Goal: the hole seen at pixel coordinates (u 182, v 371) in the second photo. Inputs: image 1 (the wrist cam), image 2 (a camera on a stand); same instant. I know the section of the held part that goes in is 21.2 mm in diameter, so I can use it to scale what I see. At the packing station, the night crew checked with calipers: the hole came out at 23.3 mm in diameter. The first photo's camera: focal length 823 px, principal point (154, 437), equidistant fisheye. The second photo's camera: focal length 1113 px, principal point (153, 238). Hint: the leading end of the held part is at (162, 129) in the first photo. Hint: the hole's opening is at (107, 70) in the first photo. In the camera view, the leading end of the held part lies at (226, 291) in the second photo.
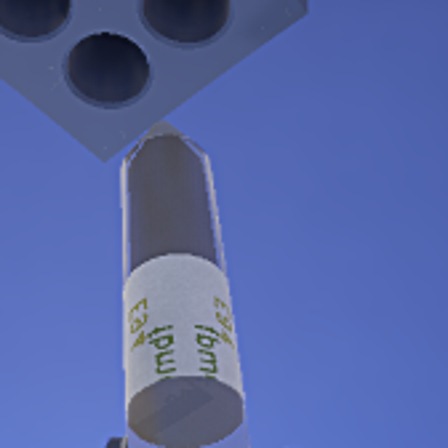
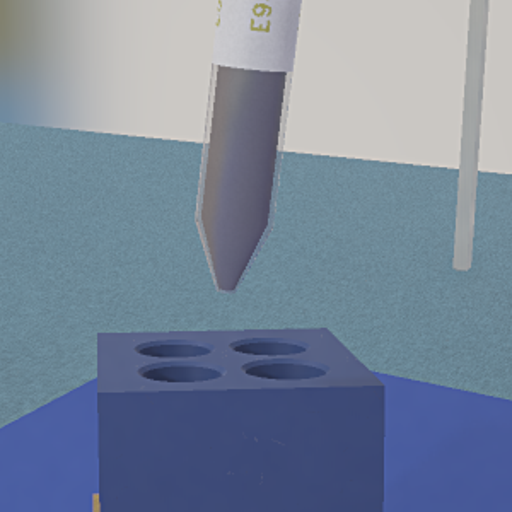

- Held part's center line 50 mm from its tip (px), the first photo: (173, 257)
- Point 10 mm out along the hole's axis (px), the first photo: (101, 88)
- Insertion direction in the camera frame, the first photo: [0.11, -0.81, 0.58]
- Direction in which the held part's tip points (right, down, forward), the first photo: [-0.04, -0.81, 0.58]
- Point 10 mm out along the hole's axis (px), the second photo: (181, 337)
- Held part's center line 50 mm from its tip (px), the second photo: (247, 109)
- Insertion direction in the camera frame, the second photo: [0.01, 0.99, 0.12]
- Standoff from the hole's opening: 26 mm
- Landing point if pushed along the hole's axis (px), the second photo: (226, 382)
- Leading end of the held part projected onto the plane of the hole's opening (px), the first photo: (172, 81)
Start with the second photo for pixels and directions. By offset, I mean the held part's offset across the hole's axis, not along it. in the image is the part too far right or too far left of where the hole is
too far right
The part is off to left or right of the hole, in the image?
Right
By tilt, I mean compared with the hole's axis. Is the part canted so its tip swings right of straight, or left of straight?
Left
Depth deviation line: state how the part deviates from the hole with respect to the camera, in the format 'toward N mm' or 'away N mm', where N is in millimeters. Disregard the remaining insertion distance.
toward 13 mm
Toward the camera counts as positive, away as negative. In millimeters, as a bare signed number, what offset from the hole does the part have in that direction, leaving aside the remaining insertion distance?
13
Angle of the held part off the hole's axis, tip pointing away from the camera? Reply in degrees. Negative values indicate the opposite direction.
5
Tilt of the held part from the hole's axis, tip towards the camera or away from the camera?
Away
